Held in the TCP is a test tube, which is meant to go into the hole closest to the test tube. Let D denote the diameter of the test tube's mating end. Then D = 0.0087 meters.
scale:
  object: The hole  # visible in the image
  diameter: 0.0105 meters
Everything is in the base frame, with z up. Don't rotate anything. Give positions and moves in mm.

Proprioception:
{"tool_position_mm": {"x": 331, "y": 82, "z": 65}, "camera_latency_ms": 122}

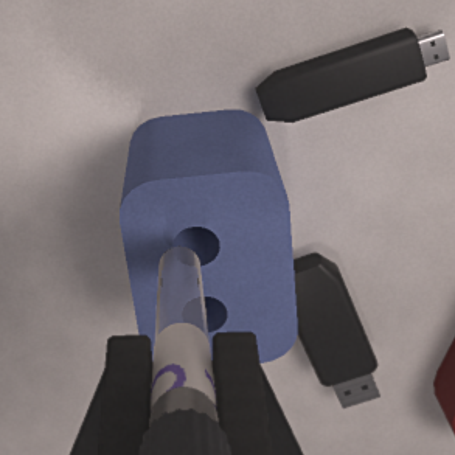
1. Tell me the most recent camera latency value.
122 ms

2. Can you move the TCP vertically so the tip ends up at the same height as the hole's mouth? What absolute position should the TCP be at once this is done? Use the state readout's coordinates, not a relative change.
{"x": 331, "y": 82, "z": 59}
